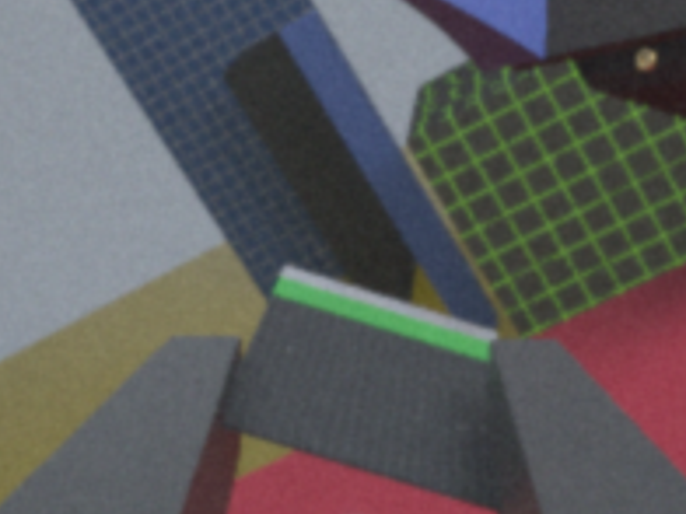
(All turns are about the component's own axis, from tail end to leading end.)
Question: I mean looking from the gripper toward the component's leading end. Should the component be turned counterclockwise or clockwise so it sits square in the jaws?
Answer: counterclockwise
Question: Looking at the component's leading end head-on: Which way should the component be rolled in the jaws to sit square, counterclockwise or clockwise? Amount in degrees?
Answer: clockwise, 16 degrees
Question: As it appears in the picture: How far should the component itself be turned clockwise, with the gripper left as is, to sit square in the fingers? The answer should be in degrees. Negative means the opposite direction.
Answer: -16
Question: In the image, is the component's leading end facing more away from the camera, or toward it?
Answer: away
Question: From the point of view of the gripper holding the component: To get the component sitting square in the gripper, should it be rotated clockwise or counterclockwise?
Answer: counterclockwise
